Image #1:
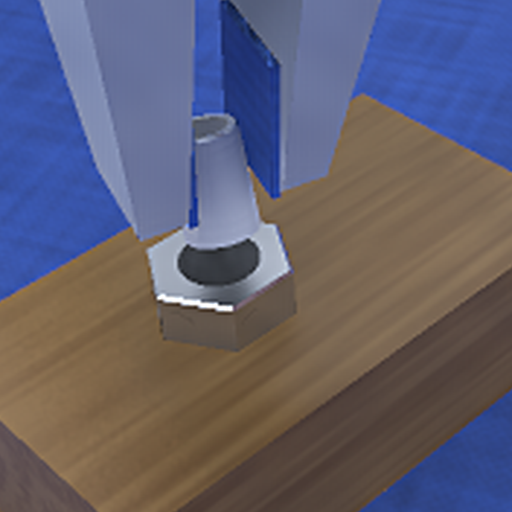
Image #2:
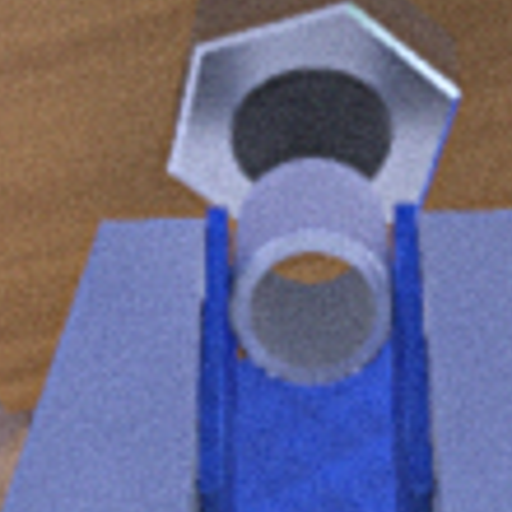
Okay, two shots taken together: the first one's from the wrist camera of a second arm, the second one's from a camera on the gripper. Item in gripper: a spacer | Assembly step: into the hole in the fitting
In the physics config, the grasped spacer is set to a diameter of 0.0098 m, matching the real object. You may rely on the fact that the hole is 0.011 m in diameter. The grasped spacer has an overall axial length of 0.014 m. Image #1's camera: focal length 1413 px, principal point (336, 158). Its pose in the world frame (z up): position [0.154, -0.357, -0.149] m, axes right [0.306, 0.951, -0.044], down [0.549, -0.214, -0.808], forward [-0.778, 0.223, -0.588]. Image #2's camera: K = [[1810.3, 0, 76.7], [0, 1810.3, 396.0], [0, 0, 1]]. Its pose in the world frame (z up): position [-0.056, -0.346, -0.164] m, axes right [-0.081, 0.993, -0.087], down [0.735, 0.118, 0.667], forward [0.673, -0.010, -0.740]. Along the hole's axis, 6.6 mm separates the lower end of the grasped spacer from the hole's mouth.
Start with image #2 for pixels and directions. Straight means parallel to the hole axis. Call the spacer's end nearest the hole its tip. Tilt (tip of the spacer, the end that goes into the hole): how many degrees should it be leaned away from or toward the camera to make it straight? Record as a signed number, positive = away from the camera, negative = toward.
-17°

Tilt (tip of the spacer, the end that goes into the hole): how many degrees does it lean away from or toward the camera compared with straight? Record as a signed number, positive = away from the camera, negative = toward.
17°

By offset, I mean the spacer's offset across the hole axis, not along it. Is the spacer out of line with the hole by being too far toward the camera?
No

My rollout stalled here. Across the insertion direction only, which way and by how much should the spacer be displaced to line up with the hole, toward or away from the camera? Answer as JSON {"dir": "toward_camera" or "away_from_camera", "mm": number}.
{"dir": "toward_camera", "mm": 2.9}
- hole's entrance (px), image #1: (219, 258)
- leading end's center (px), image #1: (223, 231)
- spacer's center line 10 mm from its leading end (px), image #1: (206, 158)
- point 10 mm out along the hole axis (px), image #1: (211, 198)
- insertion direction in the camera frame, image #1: [0.04, 0.81, 0.59]
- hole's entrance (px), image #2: (311, 137)
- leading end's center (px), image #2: (311, 230)
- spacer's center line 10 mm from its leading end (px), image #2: (311, 285)
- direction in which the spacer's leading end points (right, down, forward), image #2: [0.12, -0.42, 0.90]
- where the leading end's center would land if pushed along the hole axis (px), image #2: (310, 172)
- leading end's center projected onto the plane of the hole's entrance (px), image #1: (227, 271)
